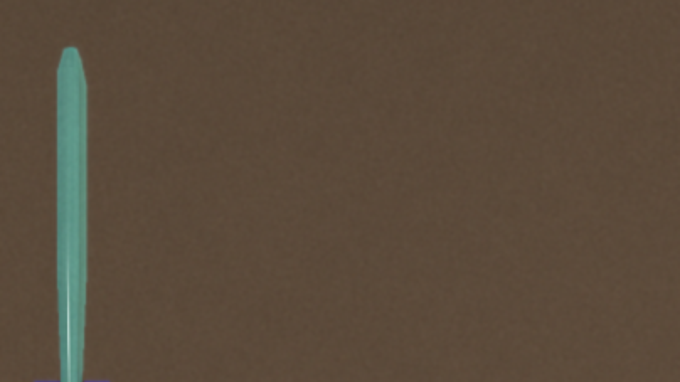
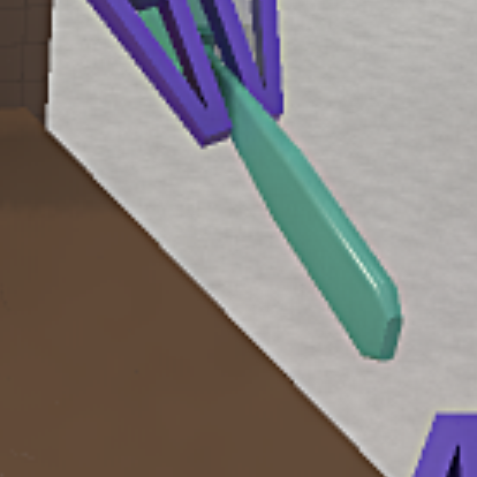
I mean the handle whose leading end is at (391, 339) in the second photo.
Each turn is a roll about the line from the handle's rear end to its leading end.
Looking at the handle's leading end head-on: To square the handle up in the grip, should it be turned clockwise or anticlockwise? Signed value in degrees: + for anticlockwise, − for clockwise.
18
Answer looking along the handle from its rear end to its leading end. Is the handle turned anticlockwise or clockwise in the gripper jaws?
Anticlockwise
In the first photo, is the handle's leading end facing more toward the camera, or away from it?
Away
